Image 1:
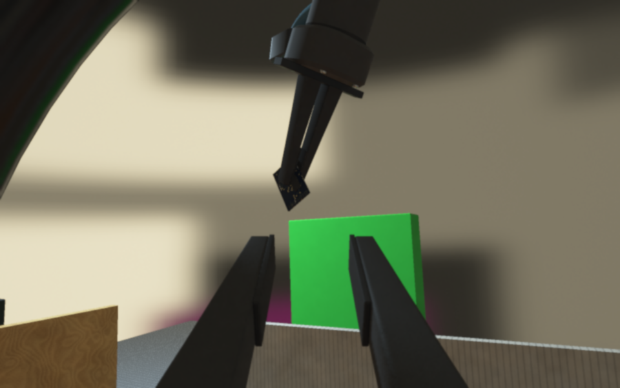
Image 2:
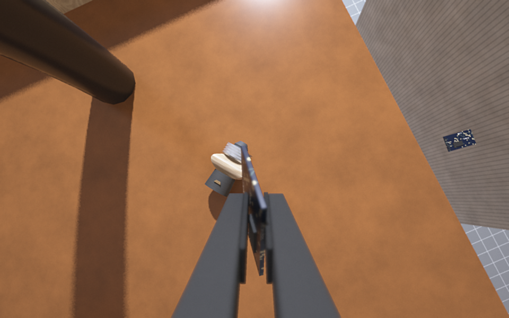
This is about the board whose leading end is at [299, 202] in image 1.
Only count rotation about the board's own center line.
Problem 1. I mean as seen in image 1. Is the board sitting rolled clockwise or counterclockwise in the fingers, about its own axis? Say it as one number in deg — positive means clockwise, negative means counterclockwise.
14.8
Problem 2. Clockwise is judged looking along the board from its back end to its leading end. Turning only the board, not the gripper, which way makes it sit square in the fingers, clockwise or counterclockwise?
clockwise
